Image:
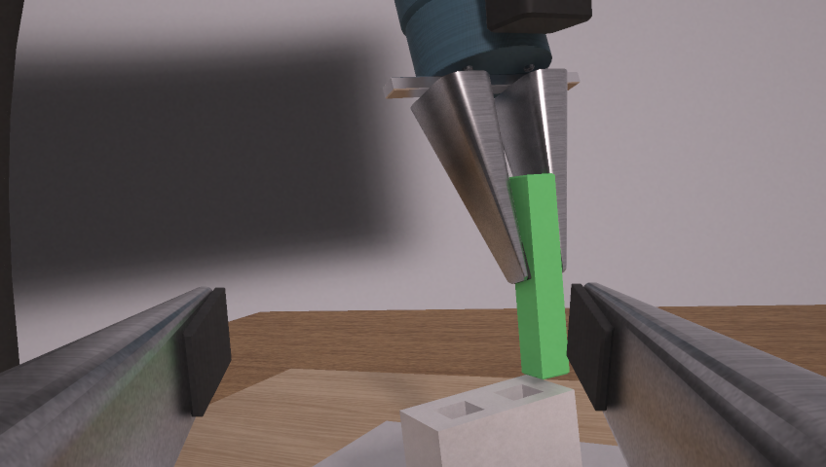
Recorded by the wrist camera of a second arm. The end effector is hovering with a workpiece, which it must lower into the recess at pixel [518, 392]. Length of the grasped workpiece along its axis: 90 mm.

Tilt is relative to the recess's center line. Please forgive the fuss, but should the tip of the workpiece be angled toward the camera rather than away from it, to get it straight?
No
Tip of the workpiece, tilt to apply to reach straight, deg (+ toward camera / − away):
-2°
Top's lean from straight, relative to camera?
2° away from the camera.
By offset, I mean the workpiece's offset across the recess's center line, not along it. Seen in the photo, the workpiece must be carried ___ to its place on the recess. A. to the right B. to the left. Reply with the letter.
B
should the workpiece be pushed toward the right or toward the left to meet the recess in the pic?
toward the left
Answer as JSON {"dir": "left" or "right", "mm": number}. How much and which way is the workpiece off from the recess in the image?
{"dir": "right", "mm": 13}
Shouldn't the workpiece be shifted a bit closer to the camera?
Yes
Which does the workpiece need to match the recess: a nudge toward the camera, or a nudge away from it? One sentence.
It needs a nudge toward the camera.
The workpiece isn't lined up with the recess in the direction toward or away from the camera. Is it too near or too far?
Too far
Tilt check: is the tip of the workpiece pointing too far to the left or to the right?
left
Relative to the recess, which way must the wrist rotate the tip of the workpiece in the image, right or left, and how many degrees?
Right, 2 degrees
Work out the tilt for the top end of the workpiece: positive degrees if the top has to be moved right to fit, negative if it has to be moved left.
-2°
